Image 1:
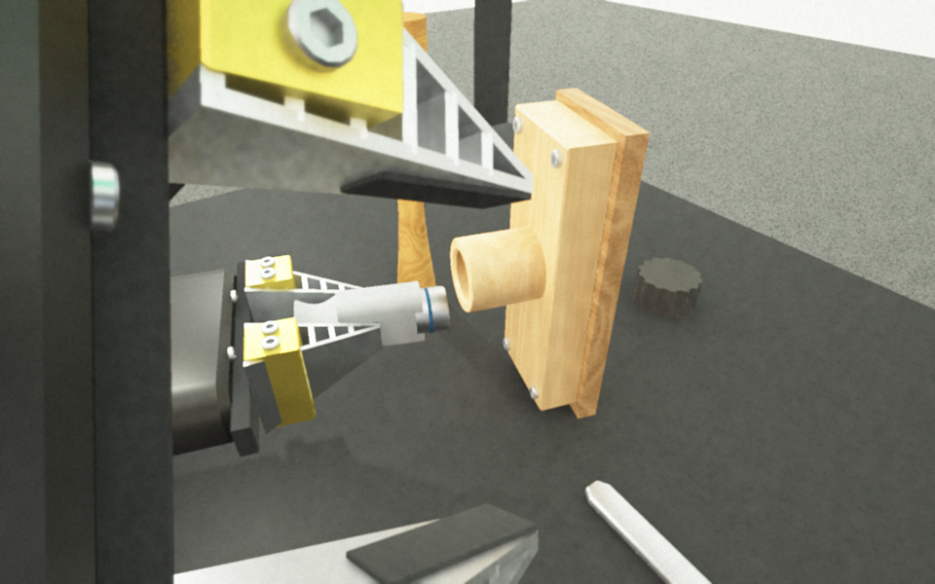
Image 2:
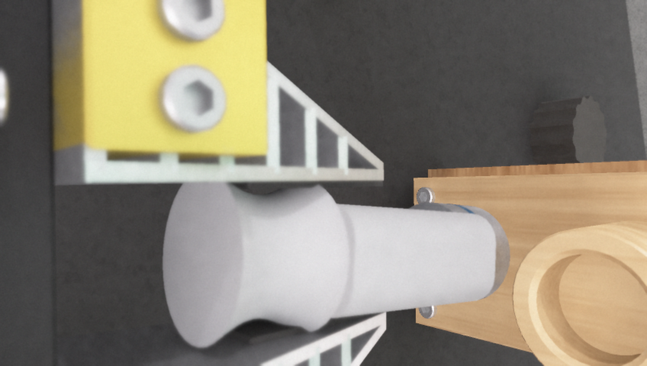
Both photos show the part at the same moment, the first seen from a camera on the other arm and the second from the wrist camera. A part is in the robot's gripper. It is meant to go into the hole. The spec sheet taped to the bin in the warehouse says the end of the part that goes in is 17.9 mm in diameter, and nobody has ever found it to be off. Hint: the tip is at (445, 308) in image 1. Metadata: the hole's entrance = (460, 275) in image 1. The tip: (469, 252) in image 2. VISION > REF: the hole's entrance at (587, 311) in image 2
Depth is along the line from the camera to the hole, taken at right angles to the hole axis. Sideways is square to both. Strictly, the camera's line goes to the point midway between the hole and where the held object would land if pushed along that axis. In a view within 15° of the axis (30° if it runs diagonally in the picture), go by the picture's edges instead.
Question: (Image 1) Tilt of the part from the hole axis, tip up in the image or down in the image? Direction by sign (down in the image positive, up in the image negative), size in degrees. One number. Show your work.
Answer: Tip at (445, 308)
30 mm back along its center line: (368, 318)
If it were straight, that would be at (369, 322)
The difference has a component of 4.2 px up in the image
At about 2.61 px/mm, that's 4.2 / 2.61 = 1.6 mm
Its tail end leans asin(1.6 / 30) = 3° that way, so its tip points down in the image
Answer: 3
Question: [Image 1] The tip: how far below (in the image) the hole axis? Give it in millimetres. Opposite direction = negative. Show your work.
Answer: Tip at (445, 308), hole at (460, 275)
Gap along the axis ≈ 3.9 mm
Pushed straight in, it lands at (455, 306)
Its miss has a component of 29.0 px down in the image
Scale that way ≈ 2.63 px/mm
Offset = 29.0 / 2.63 = 11.0 mm
Answer: 11.0
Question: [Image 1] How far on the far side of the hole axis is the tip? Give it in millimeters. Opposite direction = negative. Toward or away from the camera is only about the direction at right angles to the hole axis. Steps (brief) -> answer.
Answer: Image 1: tip at (445, 308), hole at (460, 275)
Image 2: tip at (469, 252), hole at (587, 311)
Let g be the gap along the axis, d the offset away from image 1's camera, and s the offset downward in image 1
s ≈ 11.0 mm
In image 1 it looks 8.1 mm out along the axis: 0.97 g + 0.23 d - 0.01 s = 8.1
In image 2 it looks -17.3 mm across the axis (down is positive): -0.99 d + 0.1 s = -17.3
Solving: g = 4.1 mm, d = 18.6 mm
Answer: 18.6
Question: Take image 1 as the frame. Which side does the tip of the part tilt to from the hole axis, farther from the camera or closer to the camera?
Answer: closer
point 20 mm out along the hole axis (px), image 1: (406, 285)
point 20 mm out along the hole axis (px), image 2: (526, 335)
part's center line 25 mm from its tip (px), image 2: (378, 253)
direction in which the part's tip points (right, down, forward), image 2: [0.77, 0.08, 0.64]
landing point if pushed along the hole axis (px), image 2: (480, 250)
